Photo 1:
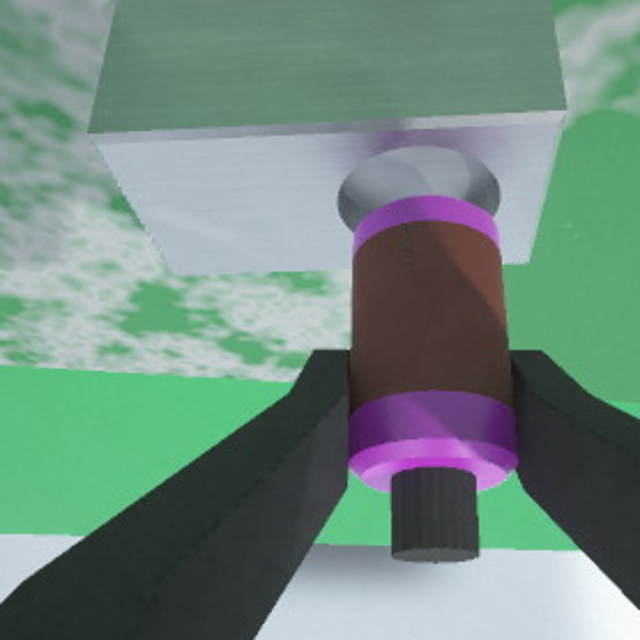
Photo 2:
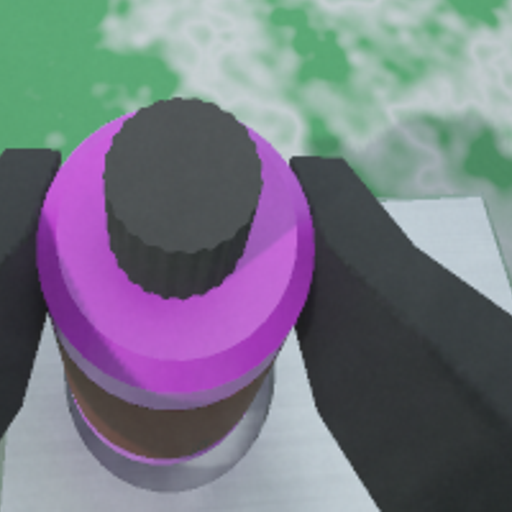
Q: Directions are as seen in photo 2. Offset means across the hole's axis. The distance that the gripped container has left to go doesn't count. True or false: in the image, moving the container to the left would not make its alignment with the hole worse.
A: False
